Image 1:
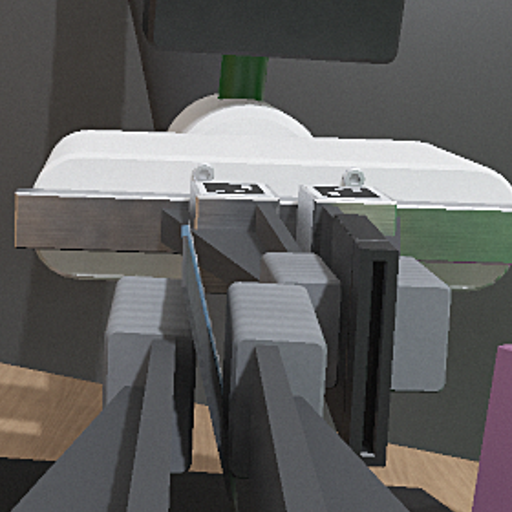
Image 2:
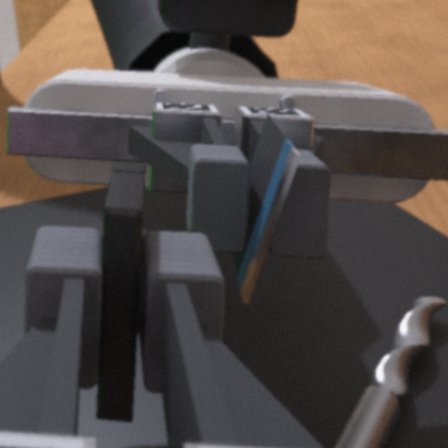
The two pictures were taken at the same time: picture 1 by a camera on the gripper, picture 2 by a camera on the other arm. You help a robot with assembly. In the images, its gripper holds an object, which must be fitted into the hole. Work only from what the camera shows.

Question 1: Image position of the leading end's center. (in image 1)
(205, 311)
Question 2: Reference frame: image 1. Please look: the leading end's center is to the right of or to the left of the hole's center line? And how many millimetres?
19.6 mm left
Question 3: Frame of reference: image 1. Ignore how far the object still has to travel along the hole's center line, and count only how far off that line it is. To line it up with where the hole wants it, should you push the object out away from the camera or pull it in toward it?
Push out
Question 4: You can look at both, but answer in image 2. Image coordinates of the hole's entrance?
(125, 252)
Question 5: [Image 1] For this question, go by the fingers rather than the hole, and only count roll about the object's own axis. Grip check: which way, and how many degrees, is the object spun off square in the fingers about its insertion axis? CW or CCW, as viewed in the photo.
CCW 14°
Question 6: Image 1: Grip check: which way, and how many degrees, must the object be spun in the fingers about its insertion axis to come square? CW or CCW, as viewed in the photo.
CW 14°
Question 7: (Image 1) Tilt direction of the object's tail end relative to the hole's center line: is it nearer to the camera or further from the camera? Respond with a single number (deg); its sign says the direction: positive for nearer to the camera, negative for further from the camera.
0
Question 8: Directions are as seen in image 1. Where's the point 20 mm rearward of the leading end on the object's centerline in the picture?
(208, 365)
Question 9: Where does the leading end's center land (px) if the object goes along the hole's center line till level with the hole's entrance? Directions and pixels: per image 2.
(271, 230)
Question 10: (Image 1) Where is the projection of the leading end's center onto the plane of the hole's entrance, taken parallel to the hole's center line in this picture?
(205, 310)
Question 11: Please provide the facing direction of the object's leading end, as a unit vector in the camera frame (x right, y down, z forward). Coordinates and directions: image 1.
[0.06, -0.09, 0.99]
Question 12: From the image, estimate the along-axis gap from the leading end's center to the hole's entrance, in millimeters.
0.2
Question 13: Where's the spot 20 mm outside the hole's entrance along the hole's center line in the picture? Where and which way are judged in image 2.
(130, 213)
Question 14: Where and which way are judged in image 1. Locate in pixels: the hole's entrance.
(373, 359)
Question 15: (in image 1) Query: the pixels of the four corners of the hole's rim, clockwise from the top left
(373, 262), (385, 263), (373, 454), (362, 453)
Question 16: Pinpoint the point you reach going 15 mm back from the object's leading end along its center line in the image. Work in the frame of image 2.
(259, 201)
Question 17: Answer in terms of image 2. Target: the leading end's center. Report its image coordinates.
(271, 230)
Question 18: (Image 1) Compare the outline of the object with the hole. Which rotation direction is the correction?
Clockwise
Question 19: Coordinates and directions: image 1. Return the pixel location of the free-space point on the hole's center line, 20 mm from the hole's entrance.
(408, 422)
